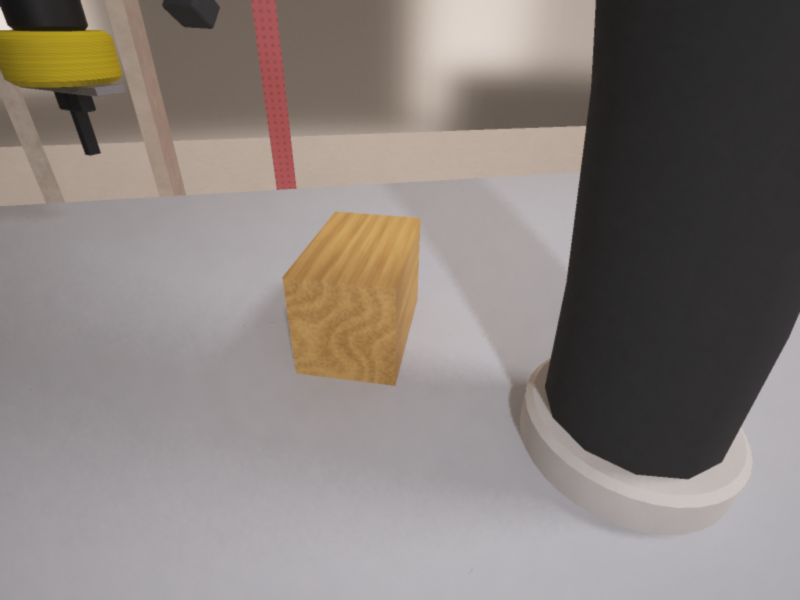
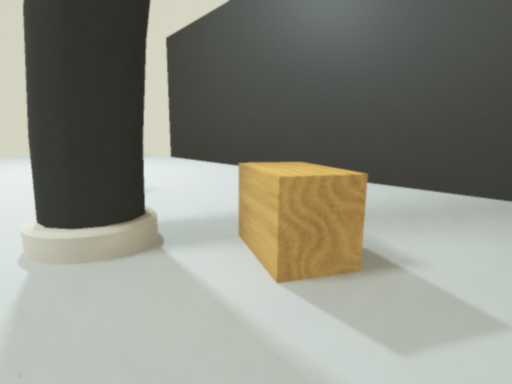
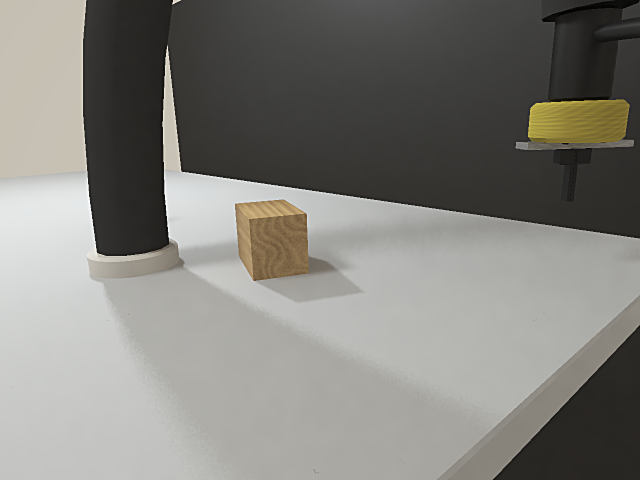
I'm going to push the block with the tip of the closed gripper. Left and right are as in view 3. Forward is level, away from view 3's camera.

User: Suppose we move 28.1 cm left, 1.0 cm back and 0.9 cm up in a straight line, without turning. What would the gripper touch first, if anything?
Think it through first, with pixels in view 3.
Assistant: Path of the gripper's tip: (567, 200) to (265, 201)
Height above the table: 6.4 cm to 7.3 cm
Nothing is in the way.
Answer: Nothing
